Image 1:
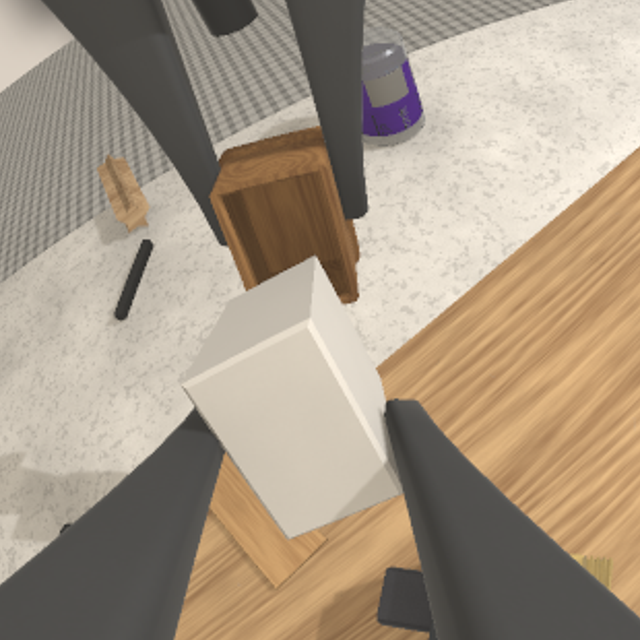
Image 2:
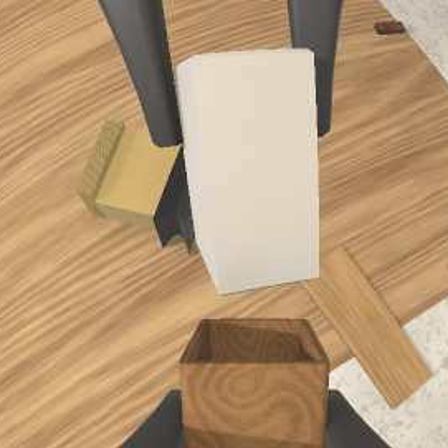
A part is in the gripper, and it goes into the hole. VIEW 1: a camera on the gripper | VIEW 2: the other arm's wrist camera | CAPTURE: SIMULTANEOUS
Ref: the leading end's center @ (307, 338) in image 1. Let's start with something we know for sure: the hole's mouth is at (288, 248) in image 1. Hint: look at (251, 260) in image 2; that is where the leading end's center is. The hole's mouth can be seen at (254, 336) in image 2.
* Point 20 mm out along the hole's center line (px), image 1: (283, 292)
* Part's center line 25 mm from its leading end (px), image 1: (303, 378)
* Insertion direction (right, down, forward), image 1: [0.02, -0.72, 0.69]
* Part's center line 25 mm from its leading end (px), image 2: (243, 166)
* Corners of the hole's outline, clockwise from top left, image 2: (210, 320), (298, 320), (316, 360), (192, 360)
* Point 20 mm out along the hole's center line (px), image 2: (254, 248)
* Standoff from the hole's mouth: 16 mm
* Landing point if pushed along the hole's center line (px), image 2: (251, 320)
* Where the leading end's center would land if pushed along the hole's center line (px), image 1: (308, 301)
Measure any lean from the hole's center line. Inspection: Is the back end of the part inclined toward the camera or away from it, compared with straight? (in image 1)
The back end is inclined 19° toward the camera.
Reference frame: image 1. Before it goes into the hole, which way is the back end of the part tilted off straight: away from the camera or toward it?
The back end is tilted 19° toward the camera.
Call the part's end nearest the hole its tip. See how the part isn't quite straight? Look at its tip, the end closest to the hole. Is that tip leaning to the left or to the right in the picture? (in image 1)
Right
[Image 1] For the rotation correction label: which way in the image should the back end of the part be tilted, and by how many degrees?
Right, 2°
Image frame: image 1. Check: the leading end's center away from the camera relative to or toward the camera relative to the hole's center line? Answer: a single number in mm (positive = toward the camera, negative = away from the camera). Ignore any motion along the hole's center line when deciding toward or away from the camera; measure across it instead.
-16
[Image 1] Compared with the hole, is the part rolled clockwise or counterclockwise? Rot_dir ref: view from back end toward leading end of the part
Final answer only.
Counterclockwise
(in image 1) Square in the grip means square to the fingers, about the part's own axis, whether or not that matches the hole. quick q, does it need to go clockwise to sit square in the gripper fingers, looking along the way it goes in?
yes
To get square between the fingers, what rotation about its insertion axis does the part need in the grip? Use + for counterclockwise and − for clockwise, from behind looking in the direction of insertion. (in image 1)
-29°
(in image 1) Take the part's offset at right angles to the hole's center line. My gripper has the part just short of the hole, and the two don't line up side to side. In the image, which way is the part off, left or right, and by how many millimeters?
Right, 6 mm
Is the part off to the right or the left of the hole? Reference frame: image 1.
It's off to the right.
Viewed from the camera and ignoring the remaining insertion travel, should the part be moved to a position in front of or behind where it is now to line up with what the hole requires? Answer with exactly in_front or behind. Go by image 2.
in_front
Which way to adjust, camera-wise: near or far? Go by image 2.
Near.
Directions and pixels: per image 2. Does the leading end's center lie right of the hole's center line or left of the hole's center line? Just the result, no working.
Left
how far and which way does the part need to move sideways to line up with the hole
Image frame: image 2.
1 mm right
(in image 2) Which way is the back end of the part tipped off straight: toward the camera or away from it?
The back end is tipped toward the camera.
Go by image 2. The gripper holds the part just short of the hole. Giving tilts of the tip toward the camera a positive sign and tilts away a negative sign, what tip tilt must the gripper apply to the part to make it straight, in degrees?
+19°
